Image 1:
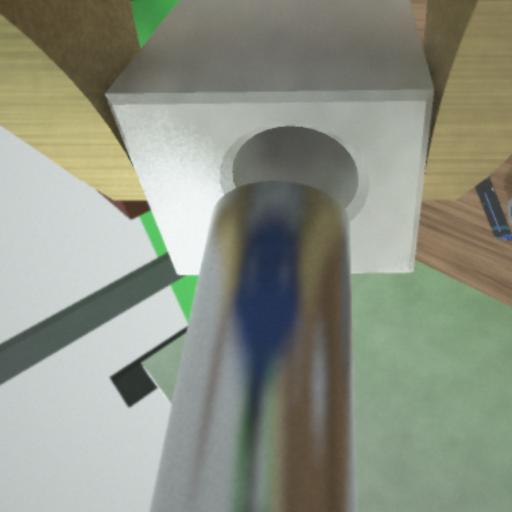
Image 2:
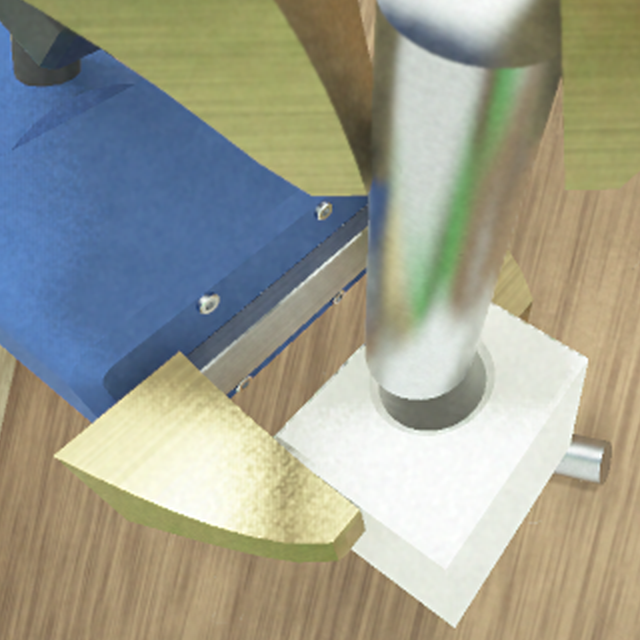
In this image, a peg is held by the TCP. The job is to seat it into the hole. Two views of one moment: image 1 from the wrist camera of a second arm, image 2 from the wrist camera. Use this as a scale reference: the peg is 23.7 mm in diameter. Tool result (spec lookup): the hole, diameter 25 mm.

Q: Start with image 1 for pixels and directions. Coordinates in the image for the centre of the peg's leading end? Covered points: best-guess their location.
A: (281, 225)
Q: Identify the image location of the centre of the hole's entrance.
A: (294, 186)
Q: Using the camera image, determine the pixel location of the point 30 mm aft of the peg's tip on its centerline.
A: (265, 409)
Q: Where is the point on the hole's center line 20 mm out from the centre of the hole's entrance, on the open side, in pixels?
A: (283, 264)
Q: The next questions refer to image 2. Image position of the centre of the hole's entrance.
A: (432, 376)
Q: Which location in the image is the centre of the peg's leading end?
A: (420, 347)
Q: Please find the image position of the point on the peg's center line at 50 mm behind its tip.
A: (443, 216)
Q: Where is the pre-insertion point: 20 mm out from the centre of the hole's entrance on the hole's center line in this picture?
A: (427, 331)
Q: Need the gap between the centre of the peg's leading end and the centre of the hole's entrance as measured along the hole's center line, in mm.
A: 13 mm
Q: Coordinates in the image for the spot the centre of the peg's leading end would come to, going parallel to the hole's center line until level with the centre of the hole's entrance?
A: (424, 375)
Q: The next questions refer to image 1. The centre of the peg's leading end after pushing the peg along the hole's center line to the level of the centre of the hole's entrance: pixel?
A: (289, 179)
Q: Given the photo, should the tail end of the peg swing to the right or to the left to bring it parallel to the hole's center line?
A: Left
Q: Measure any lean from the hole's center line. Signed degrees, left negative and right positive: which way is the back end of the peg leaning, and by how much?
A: +3°
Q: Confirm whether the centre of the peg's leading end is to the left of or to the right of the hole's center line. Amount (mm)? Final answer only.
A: Left, 1 mm
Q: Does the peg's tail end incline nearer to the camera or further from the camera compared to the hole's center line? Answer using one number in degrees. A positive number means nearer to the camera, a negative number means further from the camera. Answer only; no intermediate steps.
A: -9
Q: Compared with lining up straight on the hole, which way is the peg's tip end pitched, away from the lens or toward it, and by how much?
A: Toward the lens, 9°
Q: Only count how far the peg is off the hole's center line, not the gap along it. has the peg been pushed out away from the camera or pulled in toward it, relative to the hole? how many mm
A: pulled in toward the camera, 1 mm
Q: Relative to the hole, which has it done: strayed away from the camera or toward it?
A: toward
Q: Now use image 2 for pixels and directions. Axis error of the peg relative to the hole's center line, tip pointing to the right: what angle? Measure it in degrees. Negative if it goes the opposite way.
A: -7
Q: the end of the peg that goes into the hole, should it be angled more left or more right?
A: right
